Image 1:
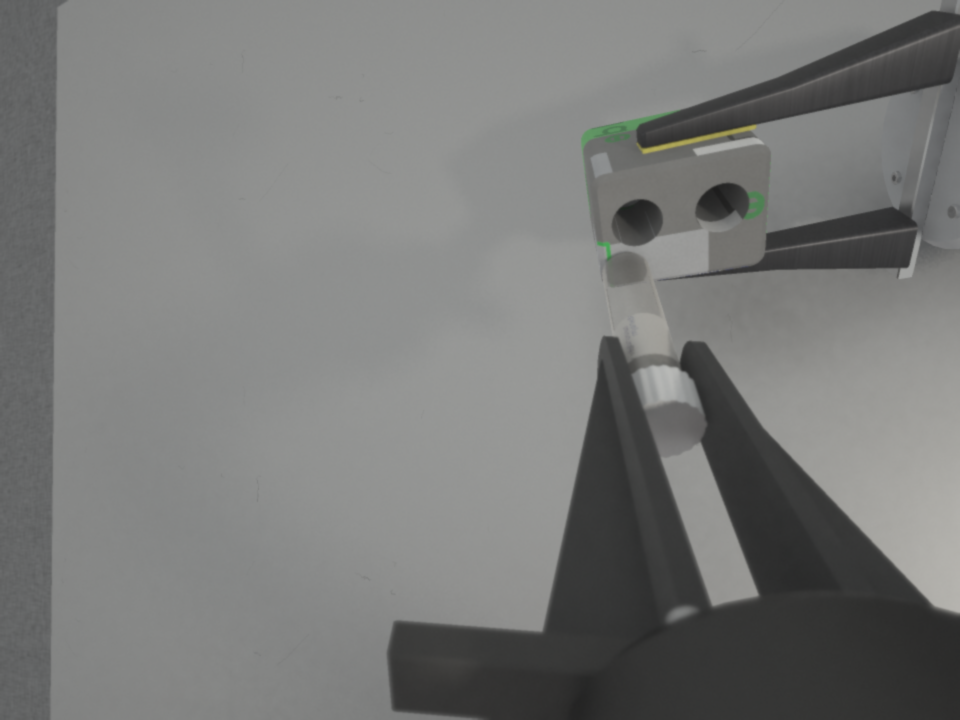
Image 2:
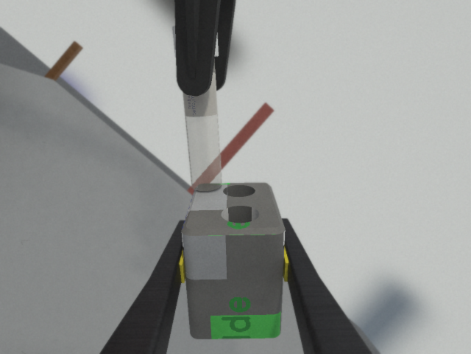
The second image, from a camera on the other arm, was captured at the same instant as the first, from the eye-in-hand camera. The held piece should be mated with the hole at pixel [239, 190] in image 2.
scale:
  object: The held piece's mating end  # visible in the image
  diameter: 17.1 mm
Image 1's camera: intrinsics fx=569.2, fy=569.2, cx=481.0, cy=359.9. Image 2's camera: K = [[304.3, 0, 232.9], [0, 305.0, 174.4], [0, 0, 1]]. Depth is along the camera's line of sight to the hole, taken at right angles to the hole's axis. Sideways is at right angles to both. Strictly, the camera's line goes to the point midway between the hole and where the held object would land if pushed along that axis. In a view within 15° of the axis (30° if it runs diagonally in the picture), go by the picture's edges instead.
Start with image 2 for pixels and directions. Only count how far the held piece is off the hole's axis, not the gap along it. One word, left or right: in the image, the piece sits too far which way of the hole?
left
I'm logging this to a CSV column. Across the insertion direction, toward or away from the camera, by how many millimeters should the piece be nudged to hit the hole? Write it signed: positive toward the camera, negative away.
6.3
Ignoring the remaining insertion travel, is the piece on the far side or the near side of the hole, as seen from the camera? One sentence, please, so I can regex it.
It is on the far side.
